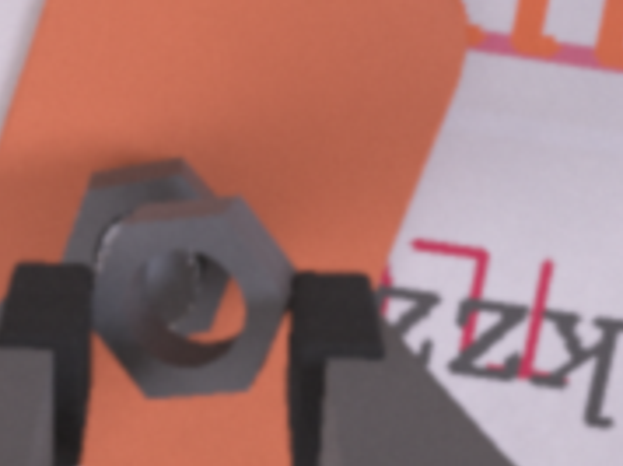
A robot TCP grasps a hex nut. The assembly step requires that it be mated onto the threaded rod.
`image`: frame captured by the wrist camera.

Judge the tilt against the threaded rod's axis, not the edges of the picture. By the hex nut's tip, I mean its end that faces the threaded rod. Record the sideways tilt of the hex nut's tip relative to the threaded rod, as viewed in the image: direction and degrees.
Right, 12°

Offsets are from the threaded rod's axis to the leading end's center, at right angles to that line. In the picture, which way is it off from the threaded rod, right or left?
right

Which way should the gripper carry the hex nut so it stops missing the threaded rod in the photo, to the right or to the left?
It should carry it to the left.

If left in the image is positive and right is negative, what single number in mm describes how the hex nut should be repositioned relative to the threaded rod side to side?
+5.3 mm

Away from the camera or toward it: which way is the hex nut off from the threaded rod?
toward
